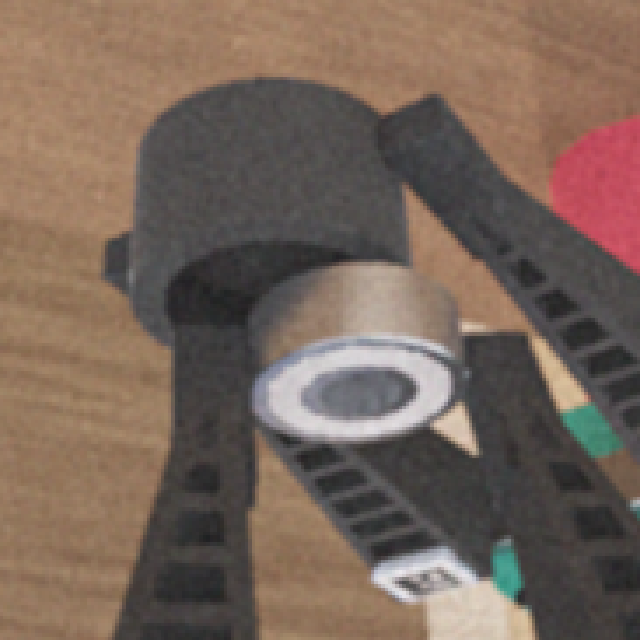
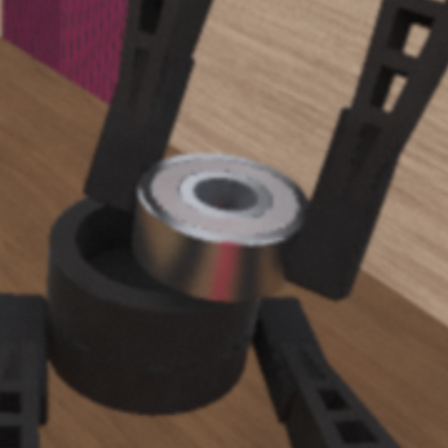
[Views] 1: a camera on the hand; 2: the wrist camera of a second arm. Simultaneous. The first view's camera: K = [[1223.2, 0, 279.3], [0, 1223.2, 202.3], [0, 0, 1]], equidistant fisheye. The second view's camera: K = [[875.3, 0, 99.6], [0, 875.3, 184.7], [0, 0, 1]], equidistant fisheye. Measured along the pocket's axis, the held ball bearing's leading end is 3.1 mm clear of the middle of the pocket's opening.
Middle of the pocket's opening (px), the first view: [272, 303]
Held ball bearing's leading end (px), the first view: [353, 323]
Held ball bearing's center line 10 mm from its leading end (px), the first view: [359, 389]
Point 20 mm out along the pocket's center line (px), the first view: [277, 438]
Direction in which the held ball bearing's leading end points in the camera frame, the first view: [-0.03, -0.79, 0.61]
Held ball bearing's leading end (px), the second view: [216, 249]
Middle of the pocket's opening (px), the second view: [159, 242]
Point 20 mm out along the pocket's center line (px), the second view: [172, 139]
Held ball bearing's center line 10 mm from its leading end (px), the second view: [225, 198]
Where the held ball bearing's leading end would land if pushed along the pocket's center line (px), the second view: [213, 264]
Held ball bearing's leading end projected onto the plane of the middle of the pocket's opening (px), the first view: [352, 304]
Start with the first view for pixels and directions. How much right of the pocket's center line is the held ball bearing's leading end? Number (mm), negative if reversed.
11
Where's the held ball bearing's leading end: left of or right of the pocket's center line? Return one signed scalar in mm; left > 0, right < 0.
-11
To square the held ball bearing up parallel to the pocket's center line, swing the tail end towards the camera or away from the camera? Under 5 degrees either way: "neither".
neither
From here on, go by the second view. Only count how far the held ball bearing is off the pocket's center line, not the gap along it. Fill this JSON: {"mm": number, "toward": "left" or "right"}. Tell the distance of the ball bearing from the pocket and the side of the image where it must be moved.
{"mm": 10, "toward": "left"}
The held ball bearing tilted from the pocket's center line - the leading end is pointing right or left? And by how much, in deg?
0 degrees
